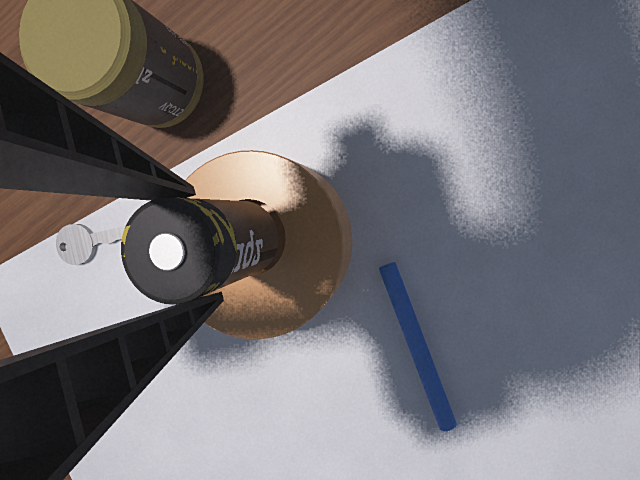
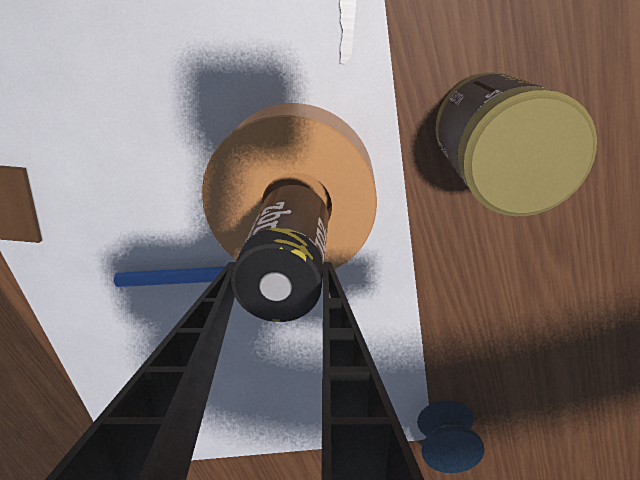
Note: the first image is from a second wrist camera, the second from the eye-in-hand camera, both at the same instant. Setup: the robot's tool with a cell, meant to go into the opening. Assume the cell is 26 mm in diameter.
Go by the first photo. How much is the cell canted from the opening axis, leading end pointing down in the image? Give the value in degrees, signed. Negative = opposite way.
0

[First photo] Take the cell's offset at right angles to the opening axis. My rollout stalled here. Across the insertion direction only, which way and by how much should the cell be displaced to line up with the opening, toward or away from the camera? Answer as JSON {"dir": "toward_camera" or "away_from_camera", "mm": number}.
{"dir": "away_from_camera", "mm": 0.9}

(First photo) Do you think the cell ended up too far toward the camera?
Yes

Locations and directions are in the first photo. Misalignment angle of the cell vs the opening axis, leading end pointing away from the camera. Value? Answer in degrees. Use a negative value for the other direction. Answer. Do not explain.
0

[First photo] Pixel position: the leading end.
(242, 238)

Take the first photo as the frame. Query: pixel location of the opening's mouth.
(248, 237)

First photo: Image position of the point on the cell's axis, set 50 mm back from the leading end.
(168, 251)

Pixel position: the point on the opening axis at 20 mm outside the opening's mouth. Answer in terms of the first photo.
(227, 241)

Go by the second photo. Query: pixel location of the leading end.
(294, 216)

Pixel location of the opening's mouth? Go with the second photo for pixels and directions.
(296, 206)

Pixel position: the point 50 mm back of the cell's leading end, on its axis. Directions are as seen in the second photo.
(275, 285)

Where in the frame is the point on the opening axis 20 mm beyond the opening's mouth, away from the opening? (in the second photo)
(291, 227)

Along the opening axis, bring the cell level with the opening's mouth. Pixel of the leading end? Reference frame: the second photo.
(296, 209)

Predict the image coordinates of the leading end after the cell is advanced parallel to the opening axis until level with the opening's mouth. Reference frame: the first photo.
(250, 236)
